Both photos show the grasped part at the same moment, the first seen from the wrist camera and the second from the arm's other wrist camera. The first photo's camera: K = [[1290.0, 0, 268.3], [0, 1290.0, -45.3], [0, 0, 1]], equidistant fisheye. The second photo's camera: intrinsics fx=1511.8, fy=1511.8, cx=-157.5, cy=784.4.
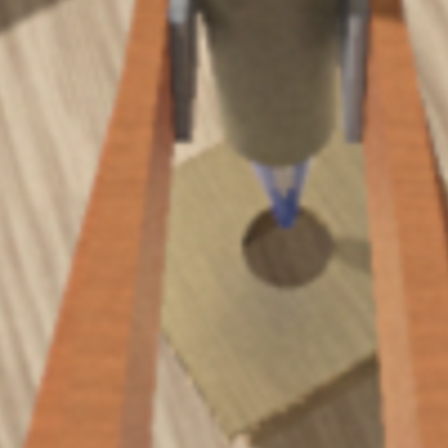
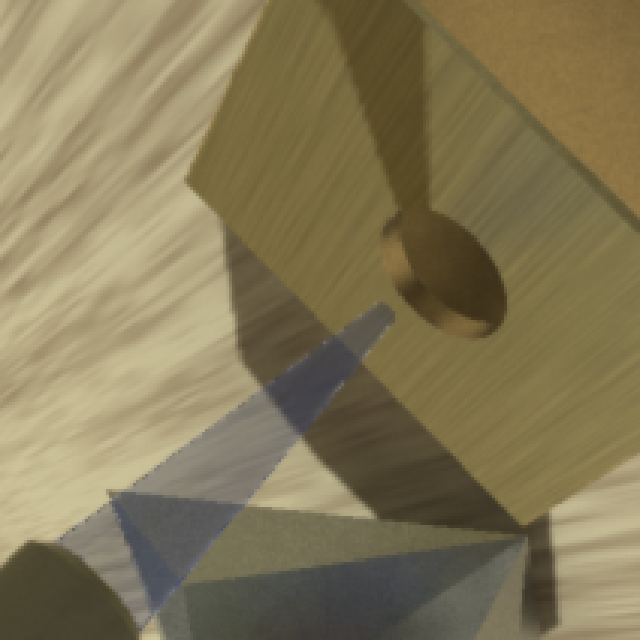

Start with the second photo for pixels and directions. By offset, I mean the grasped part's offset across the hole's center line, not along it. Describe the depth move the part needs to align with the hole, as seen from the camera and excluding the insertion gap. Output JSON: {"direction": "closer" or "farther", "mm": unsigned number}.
{"direction": "closer", "mm": 1.5}
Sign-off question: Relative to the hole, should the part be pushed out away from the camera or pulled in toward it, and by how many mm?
In toward the camera, 1.5 mm
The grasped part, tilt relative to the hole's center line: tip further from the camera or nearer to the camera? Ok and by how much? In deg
Nearer, 2°
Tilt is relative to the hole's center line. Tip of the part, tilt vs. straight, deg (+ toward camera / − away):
2°
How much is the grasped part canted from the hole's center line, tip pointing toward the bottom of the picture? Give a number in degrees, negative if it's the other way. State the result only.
-2
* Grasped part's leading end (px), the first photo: (287, 221)
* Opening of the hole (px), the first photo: (287, 245)
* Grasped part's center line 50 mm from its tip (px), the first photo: (270, 15)
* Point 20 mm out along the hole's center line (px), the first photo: (289, 187)
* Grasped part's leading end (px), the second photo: (386, 312)
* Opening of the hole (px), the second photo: (442, 275)
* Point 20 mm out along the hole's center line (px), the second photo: (240, 457)
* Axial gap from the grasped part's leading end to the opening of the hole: 4.0 mm
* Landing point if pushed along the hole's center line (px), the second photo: (425, 276)
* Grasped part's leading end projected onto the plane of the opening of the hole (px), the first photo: (286, 232)
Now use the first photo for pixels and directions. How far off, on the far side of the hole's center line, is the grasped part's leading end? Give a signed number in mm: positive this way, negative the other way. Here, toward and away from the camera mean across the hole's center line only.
1.7
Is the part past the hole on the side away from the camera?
Yes
